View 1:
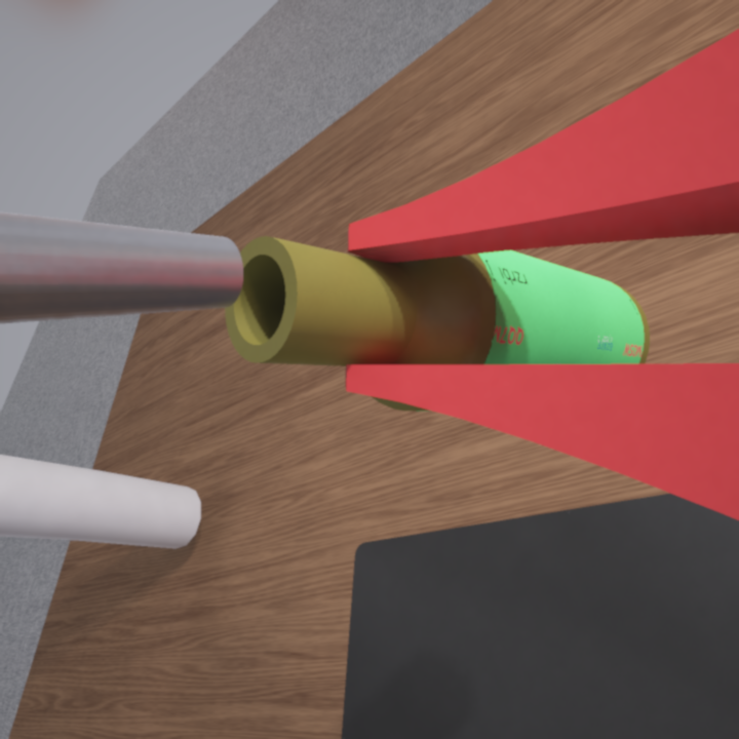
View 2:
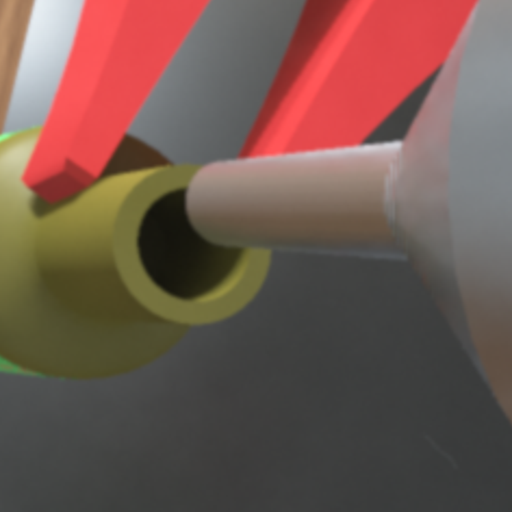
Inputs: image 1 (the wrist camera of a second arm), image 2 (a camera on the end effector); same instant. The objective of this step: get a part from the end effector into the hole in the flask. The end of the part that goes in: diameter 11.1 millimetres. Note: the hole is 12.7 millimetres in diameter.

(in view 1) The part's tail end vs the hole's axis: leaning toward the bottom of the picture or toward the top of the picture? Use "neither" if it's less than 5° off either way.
down
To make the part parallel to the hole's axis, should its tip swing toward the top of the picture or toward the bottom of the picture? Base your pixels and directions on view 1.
down
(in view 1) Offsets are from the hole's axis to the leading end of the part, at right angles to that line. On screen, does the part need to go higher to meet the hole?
No
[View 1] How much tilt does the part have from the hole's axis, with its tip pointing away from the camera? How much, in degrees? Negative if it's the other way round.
+3.6
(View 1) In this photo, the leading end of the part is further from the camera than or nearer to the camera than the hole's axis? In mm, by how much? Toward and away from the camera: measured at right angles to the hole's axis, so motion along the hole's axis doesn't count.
nearer, 2.9 mm
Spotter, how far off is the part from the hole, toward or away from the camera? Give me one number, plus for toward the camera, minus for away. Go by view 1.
+2.9 mm
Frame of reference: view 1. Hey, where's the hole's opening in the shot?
(258, 299)
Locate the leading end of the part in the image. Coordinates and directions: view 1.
(222, 272)
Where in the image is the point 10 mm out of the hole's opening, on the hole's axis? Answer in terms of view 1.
(192, 291)
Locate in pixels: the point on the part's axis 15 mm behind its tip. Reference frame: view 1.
(104, 270)
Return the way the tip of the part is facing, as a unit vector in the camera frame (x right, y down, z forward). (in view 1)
[0.68, -0.11, 0.72]
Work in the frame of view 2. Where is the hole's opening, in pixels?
(195, 244)
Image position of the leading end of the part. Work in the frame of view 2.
(225, 203)
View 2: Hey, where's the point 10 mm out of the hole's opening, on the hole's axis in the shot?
(236, 241)
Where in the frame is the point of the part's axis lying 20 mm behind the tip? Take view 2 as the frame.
(343, 202)
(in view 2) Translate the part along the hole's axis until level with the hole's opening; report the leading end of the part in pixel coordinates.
(193, 207)
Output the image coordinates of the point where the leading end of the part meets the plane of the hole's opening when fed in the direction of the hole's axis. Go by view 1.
(272, 280)
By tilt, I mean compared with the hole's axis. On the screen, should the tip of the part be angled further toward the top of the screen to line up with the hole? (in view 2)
No
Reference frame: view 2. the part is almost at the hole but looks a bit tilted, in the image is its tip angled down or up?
its tip is angled up.
